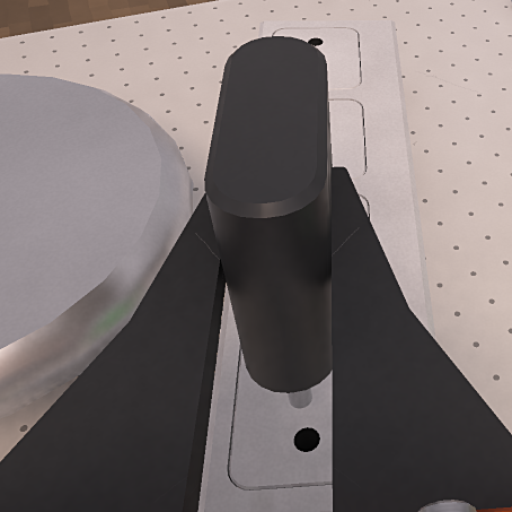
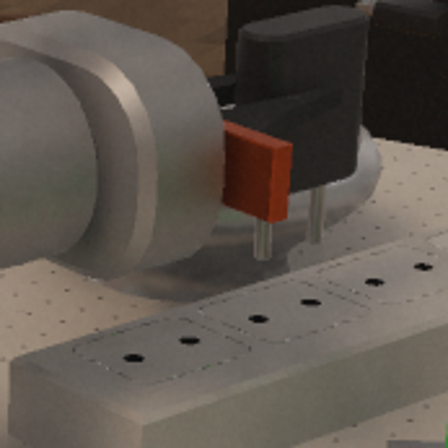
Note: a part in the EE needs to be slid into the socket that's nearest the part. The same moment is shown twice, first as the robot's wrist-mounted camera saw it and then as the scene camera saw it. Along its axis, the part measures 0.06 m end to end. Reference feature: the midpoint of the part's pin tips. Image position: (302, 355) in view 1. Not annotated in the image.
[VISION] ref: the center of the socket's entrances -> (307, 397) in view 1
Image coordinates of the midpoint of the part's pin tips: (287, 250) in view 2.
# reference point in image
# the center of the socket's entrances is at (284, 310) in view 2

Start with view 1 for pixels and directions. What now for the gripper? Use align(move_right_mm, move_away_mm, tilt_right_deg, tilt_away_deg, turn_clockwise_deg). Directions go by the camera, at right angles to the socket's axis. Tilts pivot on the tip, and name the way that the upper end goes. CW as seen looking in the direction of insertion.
align(0.1, 0.5, 0, 0, 0)

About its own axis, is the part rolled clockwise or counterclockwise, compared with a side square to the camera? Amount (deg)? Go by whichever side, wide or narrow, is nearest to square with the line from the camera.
Clockwise, 7°
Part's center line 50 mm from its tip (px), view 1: (277, 162)
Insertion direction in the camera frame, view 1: [-0.04, 0.71, 0.70]
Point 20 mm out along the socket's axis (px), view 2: (290, 237)
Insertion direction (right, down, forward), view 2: [0.00, 0.89, 0.46]
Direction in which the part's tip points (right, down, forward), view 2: [0.00, 0.89, 0.46]
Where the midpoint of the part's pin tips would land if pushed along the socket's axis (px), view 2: (283, 311)
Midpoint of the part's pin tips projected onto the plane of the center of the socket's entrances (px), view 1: (307, 399)
